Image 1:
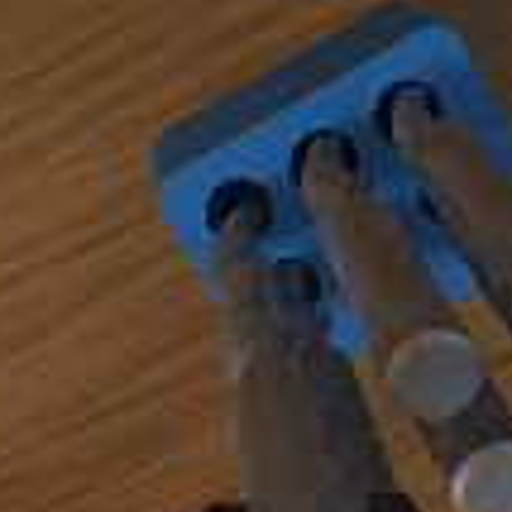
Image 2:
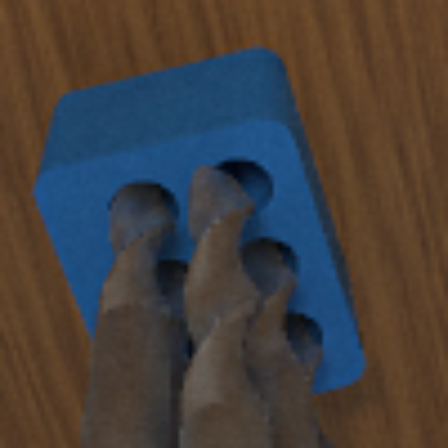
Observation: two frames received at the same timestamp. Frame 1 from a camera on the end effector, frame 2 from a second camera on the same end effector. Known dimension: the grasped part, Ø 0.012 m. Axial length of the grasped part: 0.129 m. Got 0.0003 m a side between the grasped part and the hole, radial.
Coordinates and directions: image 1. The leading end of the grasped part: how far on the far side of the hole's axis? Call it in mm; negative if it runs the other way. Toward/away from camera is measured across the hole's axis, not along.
3.0

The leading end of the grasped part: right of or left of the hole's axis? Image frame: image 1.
Left

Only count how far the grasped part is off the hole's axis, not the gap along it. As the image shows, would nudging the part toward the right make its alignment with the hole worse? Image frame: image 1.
No

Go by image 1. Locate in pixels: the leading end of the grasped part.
(236, 232)

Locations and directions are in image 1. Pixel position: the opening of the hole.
(239, 211)

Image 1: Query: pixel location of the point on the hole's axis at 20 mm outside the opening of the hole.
(248, 246)

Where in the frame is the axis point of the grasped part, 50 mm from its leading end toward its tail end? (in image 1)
(259, 338)

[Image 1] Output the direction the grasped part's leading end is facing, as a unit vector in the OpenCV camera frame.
[-0.10, -0.20, 0.98]

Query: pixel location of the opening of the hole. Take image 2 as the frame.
(238, 188)

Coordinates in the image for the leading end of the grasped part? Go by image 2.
(221, 186)

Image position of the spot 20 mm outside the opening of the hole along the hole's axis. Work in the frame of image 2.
(240, 245)

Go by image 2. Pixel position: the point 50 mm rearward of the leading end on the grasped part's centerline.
(224, 344)

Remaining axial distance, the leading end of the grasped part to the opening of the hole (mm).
1.9 mm

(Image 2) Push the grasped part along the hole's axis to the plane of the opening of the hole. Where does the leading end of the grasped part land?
(221, 181)

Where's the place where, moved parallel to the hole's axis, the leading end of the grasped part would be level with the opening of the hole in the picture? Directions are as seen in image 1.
(235, 228)

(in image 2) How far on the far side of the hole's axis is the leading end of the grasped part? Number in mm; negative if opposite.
-1.5

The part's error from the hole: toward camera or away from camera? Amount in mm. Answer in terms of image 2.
Toward camera, 1.5 mm.
